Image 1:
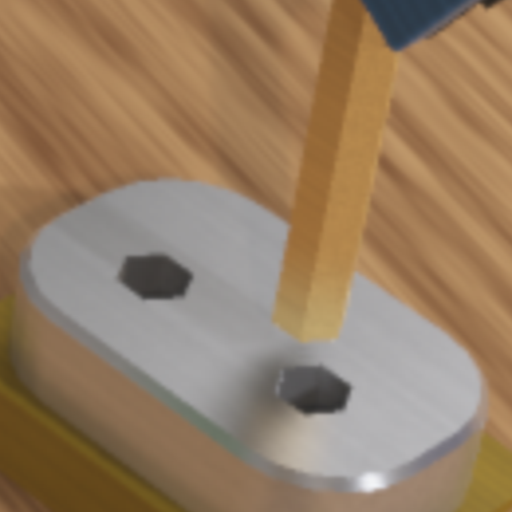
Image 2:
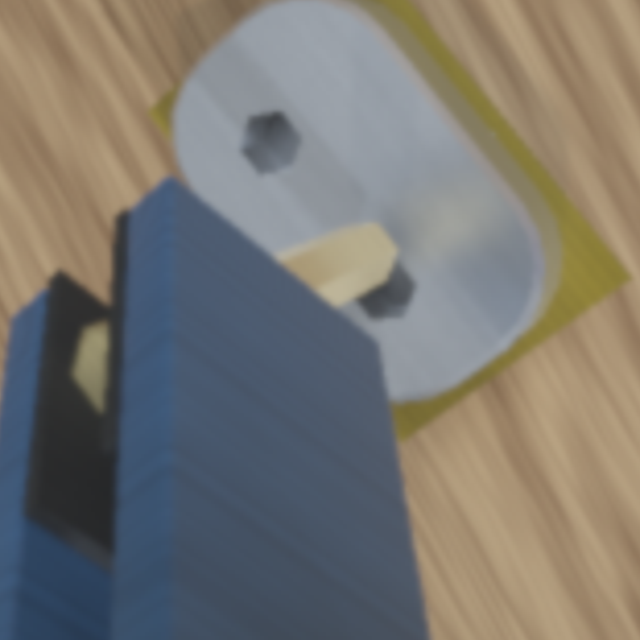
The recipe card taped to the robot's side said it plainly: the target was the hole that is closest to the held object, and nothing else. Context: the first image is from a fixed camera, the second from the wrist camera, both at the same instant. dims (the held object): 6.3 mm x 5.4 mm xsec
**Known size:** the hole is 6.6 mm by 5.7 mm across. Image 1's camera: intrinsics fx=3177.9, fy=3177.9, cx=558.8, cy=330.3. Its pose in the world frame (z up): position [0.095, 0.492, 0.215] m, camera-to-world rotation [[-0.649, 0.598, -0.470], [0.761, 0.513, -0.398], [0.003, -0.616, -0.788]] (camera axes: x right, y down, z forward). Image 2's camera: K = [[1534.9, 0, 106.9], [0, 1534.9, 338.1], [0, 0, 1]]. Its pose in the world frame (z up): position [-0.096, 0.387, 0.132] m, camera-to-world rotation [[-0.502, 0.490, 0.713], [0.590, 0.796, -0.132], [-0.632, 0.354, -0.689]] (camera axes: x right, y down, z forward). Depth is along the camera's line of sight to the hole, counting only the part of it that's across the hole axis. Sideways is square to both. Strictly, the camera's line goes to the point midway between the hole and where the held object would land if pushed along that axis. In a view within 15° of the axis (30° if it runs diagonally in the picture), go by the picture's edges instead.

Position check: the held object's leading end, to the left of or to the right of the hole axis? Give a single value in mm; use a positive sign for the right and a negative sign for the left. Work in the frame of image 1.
-1.5

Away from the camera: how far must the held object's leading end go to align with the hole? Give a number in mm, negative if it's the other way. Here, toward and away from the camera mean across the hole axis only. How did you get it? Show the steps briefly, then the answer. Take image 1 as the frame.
Image 1: tip at [307, 322], hole at [313, 389]
Image 2: tip at [366, 252], hole at [383, 289]
Let g be the gap along the axis, d the offset away from image 1's camera, and s the offset to the right in image 1
s ≈ -1.5 mm
In image 1 it looks 5.1 mm out along the axis: 0.77 g + 0.63 d = 5.1
In image 2 it looks -0.3 mm out along the axis: 0.33 g - 0.68 d - 0.66 s = -0.3
Solving: g = 3.6 mm, d = 3.7 mm
Answer: -3.7

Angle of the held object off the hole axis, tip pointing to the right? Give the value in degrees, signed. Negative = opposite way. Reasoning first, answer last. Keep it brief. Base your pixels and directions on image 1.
Tip at [307, 322]
20 mm back along its center line: [348, 118]
If it were straight, that would be at [348, 118]
The difference has a component of 0.0 px to the right
At about 13.3 px/mm, that's 0.0 / 13.3 = 0.0 mm
Its rear end leans asin(0.0 / 20) = 0° that way
Answer: 0
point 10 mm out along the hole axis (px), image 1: [333, 291]
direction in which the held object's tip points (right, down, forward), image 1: [-0.20, 0.77, 0.61]
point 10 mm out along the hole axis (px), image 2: [350, 306]
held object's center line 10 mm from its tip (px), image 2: [331, 269]
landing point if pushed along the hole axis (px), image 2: [378, 247]
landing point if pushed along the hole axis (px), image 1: [300, 357]

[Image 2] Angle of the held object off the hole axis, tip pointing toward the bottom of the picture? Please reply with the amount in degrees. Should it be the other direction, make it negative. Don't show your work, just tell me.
0
